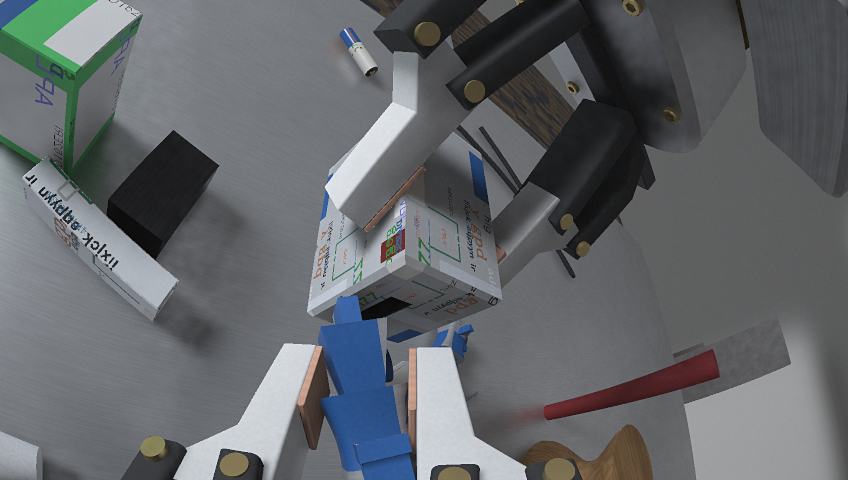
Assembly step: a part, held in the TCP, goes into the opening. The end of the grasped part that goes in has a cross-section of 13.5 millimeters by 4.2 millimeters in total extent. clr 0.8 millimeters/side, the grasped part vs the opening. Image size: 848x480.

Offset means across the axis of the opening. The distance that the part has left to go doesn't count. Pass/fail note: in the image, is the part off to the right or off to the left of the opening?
Off to the left
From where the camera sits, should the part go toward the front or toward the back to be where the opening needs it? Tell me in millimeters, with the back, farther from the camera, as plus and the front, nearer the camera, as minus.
+5 mm
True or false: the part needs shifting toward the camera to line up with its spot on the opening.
False
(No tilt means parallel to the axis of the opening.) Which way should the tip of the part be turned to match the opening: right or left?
Right
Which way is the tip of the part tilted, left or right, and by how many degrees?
Left, 14.0 degrees
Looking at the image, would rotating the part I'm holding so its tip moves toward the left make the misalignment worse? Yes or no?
Yes
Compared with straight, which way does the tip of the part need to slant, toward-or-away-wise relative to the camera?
Away from the camera
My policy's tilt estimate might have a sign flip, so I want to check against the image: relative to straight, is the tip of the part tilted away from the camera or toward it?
The tip is tilted toward the camera.
